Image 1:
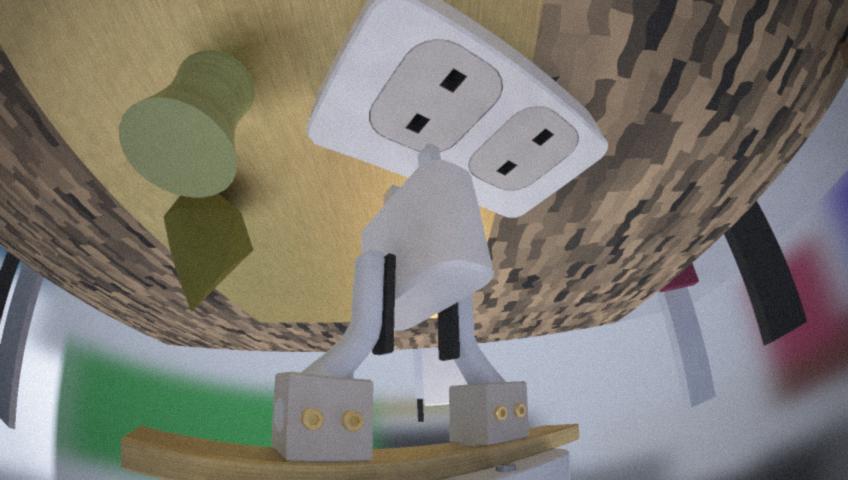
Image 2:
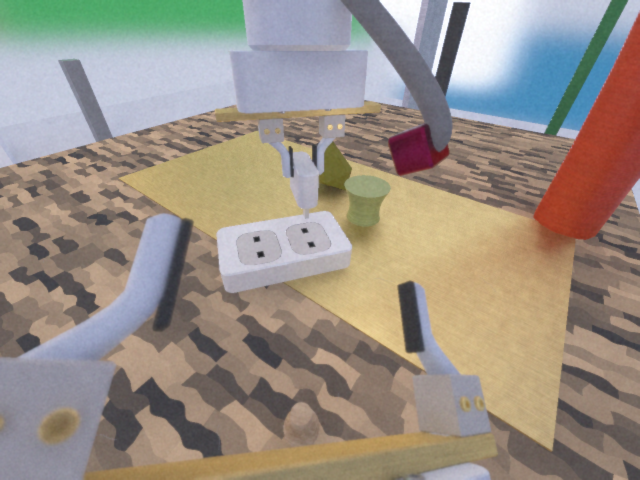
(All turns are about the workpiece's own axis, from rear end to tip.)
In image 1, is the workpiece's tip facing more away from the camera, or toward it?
away
